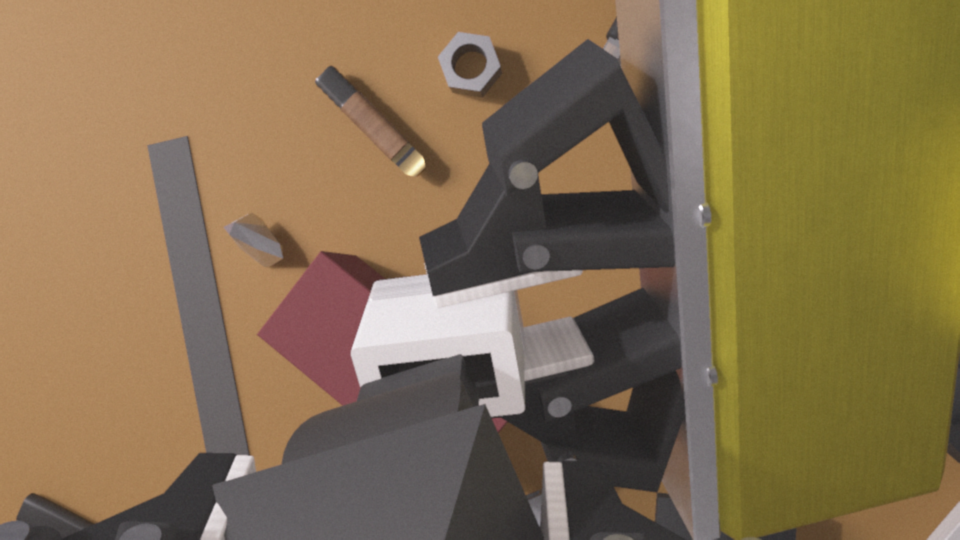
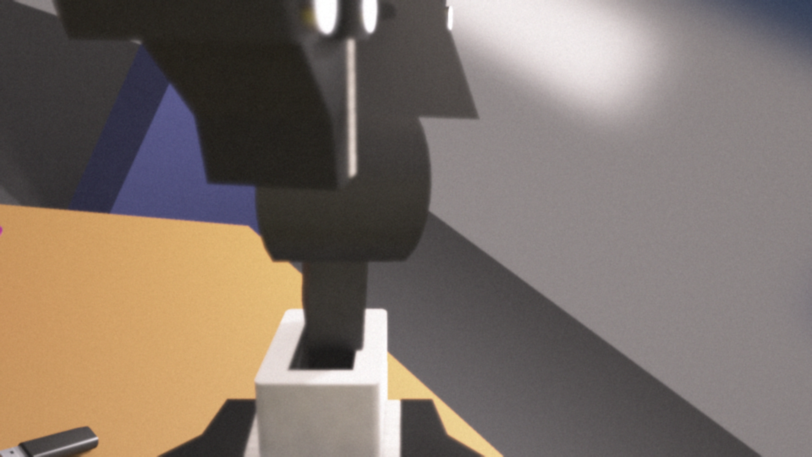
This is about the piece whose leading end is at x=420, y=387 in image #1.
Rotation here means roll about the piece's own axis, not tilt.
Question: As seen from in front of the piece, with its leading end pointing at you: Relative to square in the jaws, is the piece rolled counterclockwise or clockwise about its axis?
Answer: clockwise

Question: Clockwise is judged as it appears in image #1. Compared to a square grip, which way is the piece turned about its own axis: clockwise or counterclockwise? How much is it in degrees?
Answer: counterclockwise, 21 degrees

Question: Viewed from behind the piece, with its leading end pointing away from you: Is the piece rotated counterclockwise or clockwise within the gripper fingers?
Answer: counterclockwise
